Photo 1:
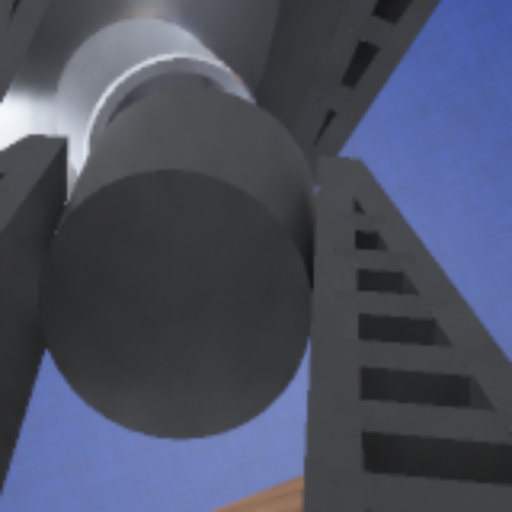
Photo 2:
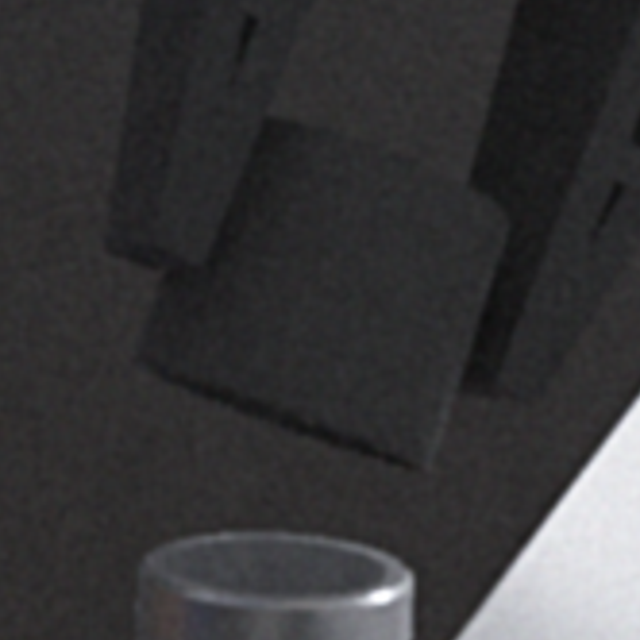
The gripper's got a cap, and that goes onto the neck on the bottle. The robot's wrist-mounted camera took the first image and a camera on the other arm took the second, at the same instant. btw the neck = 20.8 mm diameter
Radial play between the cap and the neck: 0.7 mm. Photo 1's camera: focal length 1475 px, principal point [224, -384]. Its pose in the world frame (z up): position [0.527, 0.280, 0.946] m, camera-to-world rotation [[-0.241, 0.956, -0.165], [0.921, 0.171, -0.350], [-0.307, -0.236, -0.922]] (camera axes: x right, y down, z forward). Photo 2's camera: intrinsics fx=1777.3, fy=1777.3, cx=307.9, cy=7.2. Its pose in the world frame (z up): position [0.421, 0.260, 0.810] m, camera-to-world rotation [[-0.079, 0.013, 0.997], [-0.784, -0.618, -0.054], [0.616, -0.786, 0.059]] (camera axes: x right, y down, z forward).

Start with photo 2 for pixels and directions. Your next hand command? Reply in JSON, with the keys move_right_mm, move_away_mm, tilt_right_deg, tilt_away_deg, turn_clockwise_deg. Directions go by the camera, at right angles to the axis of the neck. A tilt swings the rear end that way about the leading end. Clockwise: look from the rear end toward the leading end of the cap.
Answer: {"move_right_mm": 0.5, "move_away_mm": -2.4, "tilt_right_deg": -17, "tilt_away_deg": -13, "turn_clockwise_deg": 0}
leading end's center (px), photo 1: [197, 204]
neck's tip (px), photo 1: [176, 149]
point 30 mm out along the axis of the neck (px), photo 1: [253, 245]
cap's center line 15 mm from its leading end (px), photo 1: [181, 275]
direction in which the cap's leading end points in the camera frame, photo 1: [0.08, -0.05, 1.00]
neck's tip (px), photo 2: [276, 565]
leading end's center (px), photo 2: [277, 418]
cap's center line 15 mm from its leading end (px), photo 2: [341, 238]
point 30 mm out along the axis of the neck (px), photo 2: [296, 171]
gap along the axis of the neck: 11 mm
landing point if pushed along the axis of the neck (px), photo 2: [270, 557]
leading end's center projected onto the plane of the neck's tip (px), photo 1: [173, 172]
